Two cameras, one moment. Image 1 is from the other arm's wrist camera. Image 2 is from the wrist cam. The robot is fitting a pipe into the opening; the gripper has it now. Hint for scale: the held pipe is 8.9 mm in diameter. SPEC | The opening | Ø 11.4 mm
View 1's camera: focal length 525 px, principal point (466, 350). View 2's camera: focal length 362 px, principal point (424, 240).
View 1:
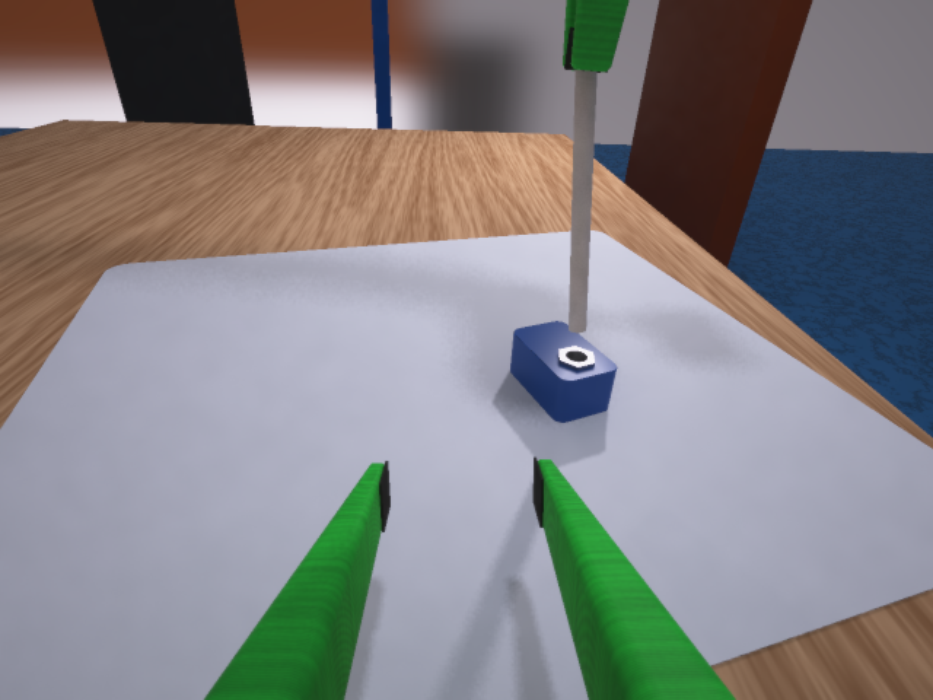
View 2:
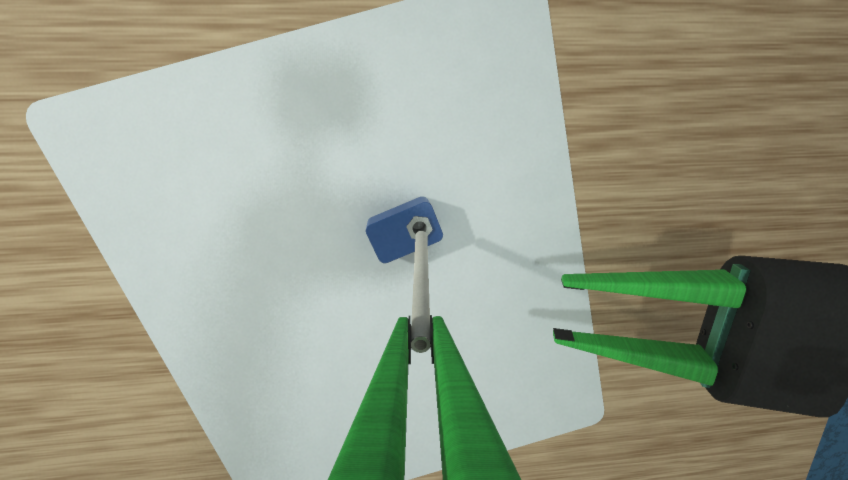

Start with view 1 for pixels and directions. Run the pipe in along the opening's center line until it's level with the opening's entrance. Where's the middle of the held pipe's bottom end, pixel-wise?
(572, 356)
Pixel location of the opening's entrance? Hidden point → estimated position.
(576, 356)
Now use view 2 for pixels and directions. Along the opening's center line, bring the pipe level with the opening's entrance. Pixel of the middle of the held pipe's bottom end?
(419, 230)
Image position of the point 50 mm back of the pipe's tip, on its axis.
(421, 265)
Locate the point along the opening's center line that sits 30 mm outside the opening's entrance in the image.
(423, 238)
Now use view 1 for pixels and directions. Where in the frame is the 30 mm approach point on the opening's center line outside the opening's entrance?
(585, 305)
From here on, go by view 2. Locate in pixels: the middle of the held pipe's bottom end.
(421, 236)
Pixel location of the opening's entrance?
(419, 228)
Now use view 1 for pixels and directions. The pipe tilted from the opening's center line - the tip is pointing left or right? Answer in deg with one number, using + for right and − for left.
6.9
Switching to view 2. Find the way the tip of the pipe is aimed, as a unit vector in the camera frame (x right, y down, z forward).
[0.00, -0.38, 0.93]
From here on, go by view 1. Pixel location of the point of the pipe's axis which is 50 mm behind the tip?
(580, 231)
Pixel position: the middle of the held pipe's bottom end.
(577, 329)
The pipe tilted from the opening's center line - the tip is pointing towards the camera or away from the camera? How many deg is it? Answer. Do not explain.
towards, 3.5°
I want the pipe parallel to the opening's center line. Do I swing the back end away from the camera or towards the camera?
towards
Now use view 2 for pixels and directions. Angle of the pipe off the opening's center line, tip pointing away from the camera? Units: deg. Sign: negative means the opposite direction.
-3.6
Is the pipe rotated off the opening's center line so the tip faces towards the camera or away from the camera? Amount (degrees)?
towards, 3.6°
